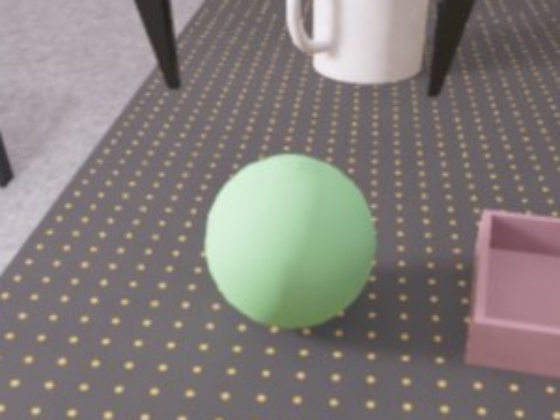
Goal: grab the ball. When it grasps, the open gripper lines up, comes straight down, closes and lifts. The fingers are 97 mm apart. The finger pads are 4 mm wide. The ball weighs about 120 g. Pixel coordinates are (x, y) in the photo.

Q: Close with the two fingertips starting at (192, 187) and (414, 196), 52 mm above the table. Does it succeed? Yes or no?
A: No
